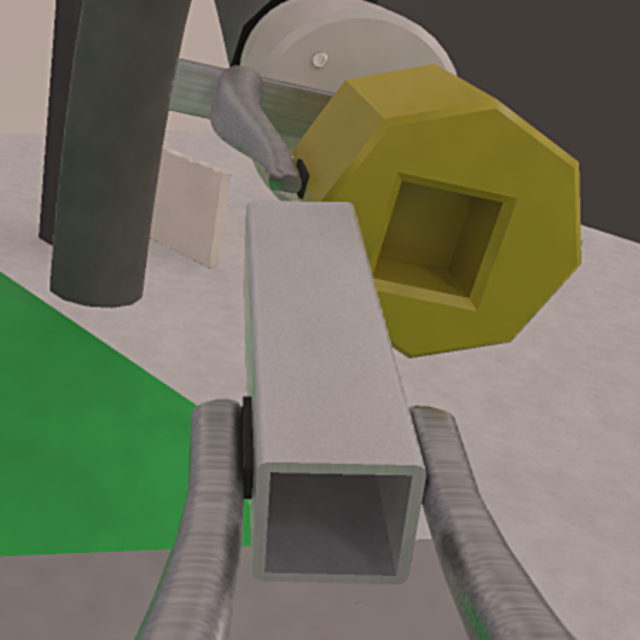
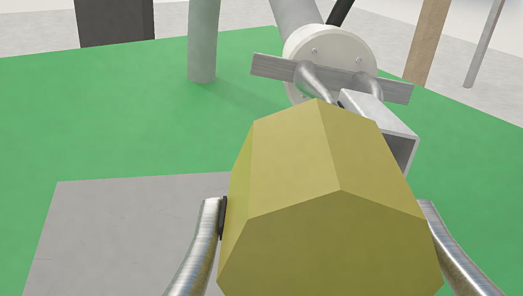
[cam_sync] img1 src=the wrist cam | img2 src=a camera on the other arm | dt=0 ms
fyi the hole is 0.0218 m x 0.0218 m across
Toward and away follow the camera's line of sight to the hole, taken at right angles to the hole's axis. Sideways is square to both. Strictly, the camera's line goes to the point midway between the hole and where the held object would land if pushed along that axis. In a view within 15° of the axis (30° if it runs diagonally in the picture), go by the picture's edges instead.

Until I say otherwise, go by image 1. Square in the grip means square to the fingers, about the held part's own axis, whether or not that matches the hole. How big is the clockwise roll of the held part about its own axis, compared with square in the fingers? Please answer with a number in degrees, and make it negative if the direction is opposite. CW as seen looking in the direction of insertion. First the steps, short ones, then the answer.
Across its leading end, its midline runs from (244, 248) to (350, 250)
Square in the fingers, that would run from (244, 248) to (350, 251)
So it's rolled about 1° counterclockwise
Final answer: -1
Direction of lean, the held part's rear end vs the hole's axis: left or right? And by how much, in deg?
6 degrees left
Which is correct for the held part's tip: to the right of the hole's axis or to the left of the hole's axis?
Left
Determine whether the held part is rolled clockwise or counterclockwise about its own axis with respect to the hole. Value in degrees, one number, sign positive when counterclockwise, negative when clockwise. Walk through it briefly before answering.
Across its leading end, its midline runs from (244, 248) to (350, 250)
Matched to the hole, that would run from (246, 239) to (348, 260)
So it's rolled about 12° counterclockwise
Final answer: 12
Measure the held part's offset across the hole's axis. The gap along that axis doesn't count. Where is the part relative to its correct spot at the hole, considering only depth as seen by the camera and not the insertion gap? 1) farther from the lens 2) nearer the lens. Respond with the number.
2
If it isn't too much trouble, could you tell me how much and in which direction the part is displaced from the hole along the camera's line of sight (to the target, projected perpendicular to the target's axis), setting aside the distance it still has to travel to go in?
20.1 mm toward the camera
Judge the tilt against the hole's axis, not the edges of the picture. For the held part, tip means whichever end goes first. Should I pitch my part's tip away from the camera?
Yes.
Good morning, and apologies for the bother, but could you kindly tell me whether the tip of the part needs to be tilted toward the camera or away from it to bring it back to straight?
Away
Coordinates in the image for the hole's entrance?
(438, 243)
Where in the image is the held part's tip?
(297, 249)
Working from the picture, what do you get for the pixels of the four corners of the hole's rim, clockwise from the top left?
(403, 182), (505, 205), (471, 301), (373, 281)
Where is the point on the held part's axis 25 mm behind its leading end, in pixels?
(307, 319)
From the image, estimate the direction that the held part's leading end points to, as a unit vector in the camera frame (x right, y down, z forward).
[0.03, -0.51, 0.86]
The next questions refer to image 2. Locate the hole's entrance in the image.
(316, 173)
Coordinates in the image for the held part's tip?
(389, 154)
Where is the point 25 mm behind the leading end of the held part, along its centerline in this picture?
(374, 135)
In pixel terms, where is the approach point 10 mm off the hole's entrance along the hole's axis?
(313, 159)
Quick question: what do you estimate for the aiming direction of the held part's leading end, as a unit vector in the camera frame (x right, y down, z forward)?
[-0.01, 0.35, -0.94]
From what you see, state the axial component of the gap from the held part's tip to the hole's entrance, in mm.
17.6
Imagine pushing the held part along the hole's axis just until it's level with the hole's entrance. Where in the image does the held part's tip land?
(401, 179)
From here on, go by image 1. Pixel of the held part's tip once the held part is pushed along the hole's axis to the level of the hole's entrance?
(288, 222)
